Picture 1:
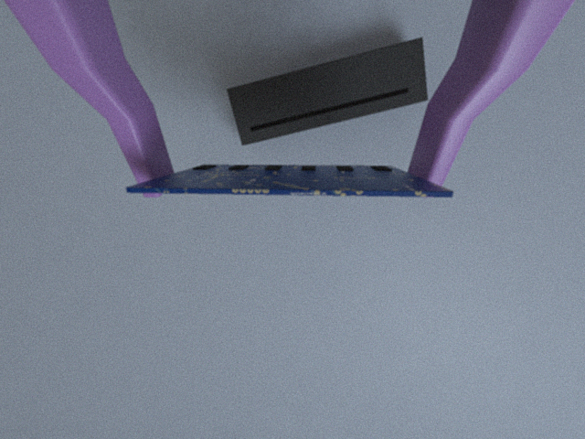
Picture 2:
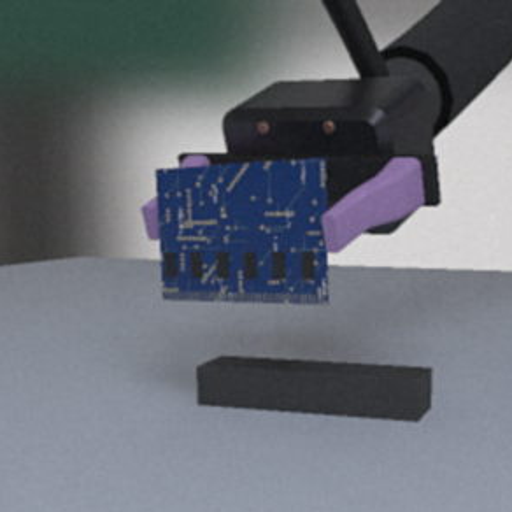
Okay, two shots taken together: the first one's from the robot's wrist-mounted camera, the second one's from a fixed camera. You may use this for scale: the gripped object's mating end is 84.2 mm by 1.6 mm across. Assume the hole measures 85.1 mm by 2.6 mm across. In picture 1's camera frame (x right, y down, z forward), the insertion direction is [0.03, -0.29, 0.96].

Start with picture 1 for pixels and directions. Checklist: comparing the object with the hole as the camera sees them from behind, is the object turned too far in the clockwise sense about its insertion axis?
Yes

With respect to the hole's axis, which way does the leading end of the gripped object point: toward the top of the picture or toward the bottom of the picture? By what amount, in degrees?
0°

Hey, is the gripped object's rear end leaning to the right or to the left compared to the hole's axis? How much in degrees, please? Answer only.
Left, 2°

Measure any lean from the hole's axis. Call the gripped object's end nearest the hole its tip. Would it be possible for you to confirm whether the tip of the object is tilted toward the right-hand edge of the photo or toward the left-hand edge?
It is tilted toward the right-hand edge.

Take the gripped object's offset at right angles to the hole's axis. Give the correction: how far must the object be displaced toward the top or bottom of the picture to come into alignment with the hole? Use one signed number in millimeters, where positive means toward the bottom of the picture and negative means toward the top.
-26.4 mm

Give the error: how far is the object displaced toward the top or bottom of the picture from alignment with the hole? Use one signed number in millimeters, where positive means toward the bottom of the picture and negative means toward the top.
+26.4 mm

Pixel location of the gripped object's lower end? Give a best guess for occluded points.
x=295, y=166

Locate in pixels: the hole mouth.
x=327, y=109

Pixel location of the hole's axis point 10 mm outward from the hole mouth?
x=328, y=108

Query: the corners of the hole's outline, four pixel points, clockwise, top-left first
x=251, y=126, x=405, y=87, x=406, y=92, x=252, y=131

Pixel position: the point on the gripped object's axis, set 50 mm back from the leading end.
x=285, y=187

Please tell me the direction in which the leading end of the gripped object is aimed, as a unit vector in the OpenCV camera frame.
[0.06, -0.30, 0.95]

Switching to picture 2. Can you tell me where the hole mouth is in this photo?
x=305, y=369

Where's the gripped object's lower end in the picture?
x=241, y=302

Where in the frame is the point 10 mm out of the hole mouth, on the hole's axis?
x=305, y=346

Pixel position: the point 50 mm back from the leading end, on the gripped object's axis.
x=236, y=181

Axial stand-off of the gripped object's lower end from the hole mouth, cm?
3.15 cm

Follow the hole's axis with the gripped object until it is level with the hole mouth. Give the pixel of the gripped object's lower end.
x=242, y=375

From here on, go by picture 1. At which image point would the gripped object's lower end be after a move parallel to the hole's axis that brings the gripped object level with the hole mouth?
x=296, y=160
